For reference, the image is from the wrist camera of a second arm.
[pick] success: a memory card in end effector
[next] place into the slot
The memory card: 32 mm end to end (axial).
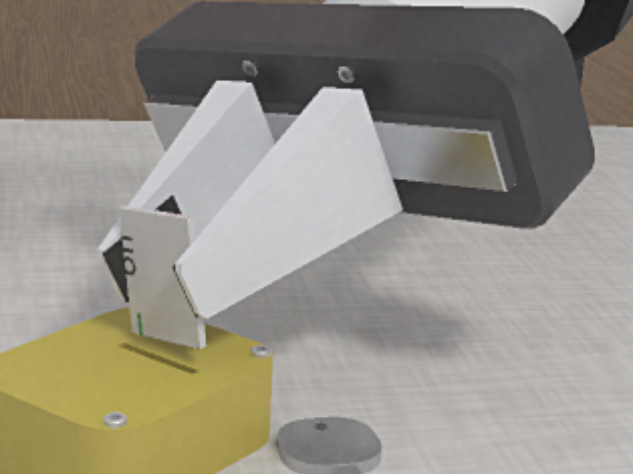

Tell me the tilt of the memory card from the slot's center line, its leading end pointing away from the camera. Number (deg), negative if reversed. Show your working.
If it were straight, the memory card would be seen about 66° from end-on
It's seen about 72° from end-on
Its top leans 72 - 66 = 6° further from the camera, so its leading end points nearer to the camera
Final answer: -6
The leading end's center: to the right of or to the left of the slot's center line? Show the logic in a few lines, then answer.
Leading end at [168, 340], slot at [157, 358]
Gap along the axis ≈ 3.5 mm
Pushed straight in, it lands at [168, 353]
Its miss has a component of 10.8 px to the right
Scale that way ≈ 4.2 px/mm
Offset = 10.8 / 4.2 = 2.6 mm
Final answer: right
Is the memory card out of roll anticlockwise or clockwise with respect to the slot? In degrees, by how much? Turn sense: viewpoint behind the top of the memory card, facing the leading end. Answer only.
clockwise, 5°
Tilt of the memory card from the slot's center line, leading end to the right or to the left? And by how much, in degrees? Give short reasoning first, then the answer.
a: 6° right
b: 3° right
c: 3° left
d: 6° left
Leading end at [168, 340]
30 mm back along its center line: [156, 220]
If it were straight, that would be at [170, 223]
The difference has a component of 14.2 px to the left
At about 4.31 px/mm, that's 14.2 / 4.31 = 3.3 mm
Its top leans asin(3.3 / 30) = 6° that way, so its leading end points to the right
Final answer: a
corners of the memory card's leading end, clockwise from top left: [132, 333], [139, 331], [206, 346], [199, 349]
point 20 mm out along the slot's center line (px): [158, 281]
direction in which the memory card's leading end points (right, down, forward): [0.04, 0.96, 0.28]
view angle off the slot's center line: 66°
